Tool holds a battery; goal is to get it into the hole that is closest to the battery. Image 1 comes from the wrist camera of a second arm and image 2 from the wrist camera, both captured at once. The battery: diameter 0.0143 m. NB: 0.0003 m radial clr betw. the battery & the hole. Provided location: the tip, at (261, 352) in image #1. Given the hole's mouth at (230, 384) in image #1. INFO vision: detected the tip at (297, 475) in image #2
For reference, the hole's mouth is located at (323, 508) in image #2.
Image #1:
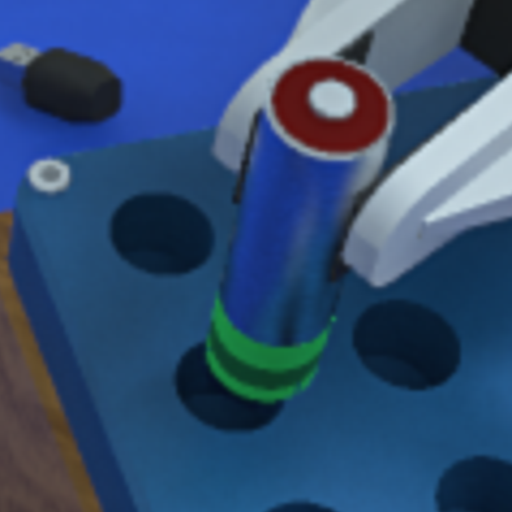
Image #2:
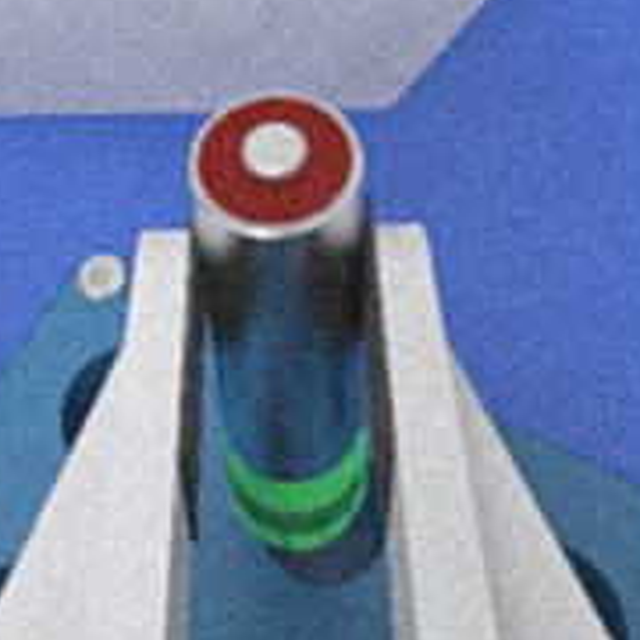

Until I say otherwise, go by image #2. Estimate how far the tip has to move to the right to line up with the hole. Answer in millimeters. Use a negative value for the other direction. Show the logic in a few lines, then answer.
Tip at (297, 475), hole at (323, 508)
Gap along the axis ≈ 9.6 mm
Pushed straight in, it lands at (297, 513)
Its miss has a component of 25.7 px to the left
Scale that way ≈ 9.05 px/mm
Offset = 25.7 / 9.05 = 2.8 mm
So: 2.8

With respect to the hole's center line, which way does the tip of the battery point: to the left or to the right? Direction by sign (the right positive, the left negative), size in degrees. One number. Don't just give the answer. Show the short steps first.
Tip at (297, 475)
50 mm back along its center line: (274, 156)
If it were straight, that would be at (295, 196)
The difference has a component of 21.5 px to the left
At about 12.5 px/mm, that's 21.5 / 12.5 = 1.7 mm
Its back end leans asin(1.7 / 50) = 2° that way, so its tip points to the right
So: 2

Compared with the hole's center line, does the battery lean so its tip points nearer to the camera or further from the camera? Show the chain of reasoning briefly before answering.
Tip at (297, 475)
50 mm back along its center line: (274, 156)
If it were straight, that would be at (295, 196)
The difference has a component of 40.7 px further from the camera
At about 10.95 px/mm, that's 40.7 / 10.95 = 3.7 mm
Its back end leans asin(3.7 / 50) = 4° that way, so its tip points nearer to the camera
So: Nearer

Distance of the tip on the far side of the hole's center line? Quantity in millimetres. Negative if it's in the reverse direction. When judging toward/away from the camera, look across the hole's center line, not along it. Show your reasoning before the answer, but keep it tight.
Image #2: tip at (297, 475), hole at (323, 508)
Image #1: tip at (261, 352), hole at (230, 384)
Let g be the gap along the axis, d the offset away from image #2's camera, and s the offset to the right in image #2
s ≈ -2.8 mm
In image #2 it looks 2.8 mm out along the axis: 0.35 g + 0.94 d + 0.03 s = 2.8
In image #1 it looks 4.9 mm out along the axis: 0.6 g - 0.68 d + 0.43 s = 4.9
Solving: g = 9.6 mm, d = -0.5 mm
So: -0.5
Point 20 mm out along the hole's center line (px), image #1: (257, 289)
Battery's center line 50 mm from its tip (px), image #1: (331, 104)
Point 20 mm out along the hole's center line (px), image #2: (325, 424)
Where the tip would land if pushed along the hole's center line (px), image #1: (248, 396)

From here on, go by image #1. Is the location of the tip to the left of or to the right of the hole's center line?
Right

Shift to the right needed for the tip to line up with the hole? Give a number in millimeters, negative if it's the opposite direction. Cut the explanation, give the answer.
-2.7
